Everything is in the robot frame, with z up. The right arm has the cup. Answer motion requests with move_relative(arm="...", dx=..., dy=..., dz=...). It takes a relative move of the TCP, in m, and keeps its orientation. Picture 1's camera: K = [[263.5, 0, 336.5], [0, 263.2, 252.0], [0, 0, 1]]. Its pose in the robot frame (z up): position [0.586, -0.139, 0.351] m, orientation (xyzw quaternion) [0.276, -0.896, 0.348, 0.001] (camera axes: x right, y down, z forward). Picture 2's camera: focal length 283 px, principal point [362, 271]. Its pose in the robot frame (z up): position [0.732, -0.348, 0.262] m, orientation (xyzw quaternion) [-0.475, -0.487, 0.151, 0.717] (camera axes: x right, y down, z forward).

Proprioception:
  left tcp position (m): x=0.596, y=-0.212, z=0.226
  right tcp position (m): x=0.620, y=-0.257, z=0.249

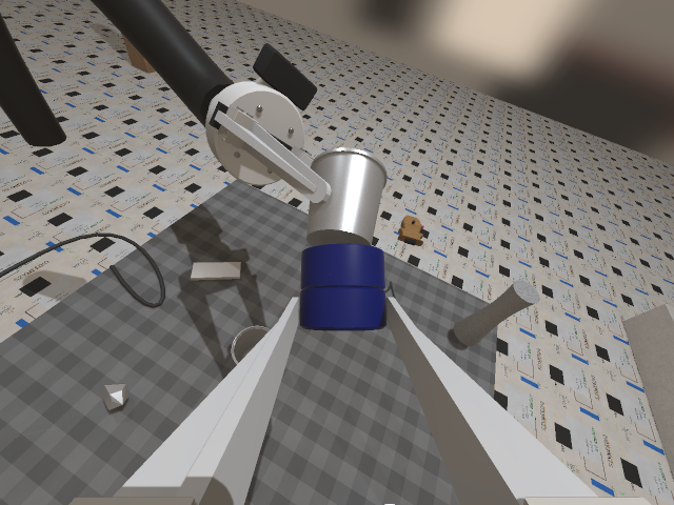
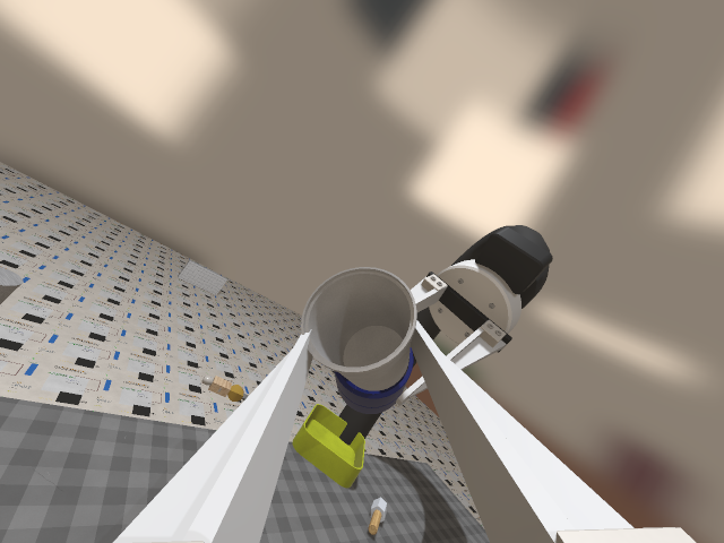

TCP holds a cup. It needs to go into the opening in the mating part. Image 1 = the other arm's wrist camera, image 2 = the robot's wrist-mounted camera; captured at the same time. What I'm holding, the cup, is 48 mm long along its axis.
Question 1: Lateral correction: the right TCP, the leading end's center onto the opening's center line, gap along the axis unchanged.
move_relative(arm="right", dx=-0.002, dy=-0.001, dz=0.001)
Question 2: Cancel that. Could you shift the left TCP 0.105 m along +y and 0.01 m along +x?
move_relative(arm="left", dx=0.010, dy=0.105, dz=0.000)
